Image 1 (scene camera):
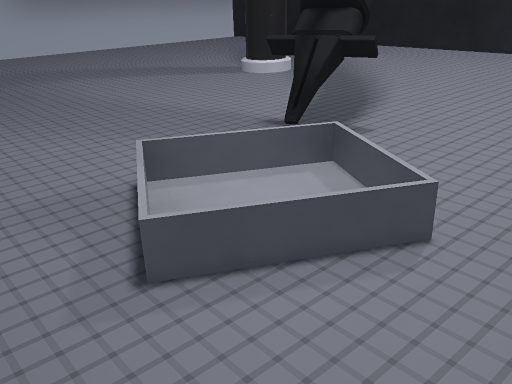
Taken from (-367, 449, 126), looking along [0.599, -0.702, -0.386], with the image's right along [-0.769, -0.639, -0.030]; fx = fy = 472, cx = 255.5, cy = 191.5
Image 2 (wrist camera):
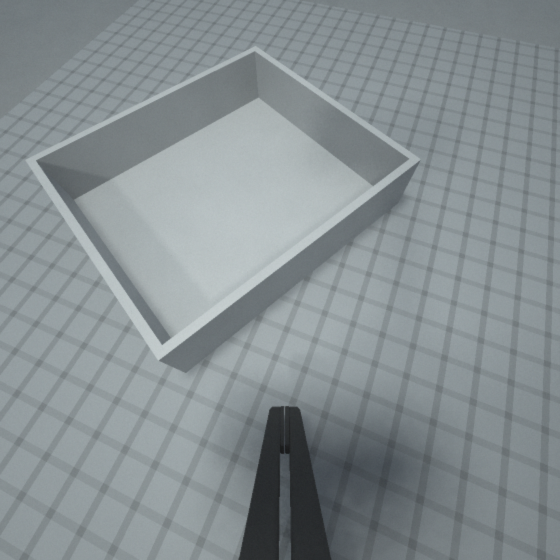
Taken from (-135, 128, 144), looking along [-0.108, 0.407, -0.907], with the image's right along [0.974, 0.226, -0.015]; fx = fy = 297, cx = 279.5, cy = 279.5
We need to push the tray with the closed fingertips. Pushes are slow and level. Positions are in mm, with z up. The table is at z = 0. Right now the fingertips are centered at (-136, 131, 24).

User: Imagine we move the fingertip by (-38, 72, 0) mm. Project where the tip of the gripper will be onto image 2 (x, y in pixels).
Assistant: (241, 232)

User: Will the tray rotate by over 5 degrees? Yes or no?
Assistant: No

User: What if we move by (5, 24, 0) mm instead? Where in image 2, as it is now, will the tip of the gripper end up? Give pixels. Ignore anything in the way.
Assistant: (309, 349)

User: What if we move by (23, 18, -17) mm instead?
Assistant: (345, 381)

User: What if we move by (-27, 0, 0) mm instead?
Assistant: (214, 392)

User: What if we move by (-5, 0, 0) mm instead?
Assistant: (271, 406)
